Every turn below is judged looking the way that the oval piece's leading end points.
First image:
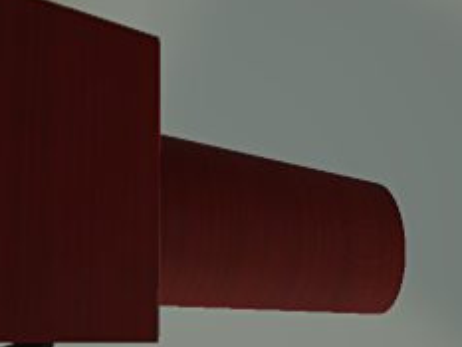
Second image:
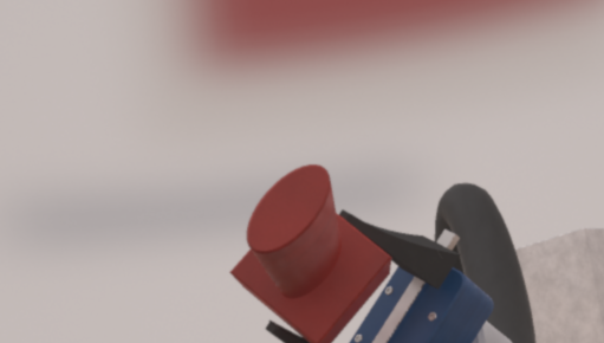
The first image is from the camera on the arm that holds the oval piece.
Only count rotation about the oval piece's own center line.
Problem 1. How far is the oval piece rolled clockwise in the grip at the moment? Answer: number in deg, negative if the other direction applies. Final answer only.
-7
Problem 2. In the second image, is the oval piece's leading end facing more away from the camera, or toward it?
toward
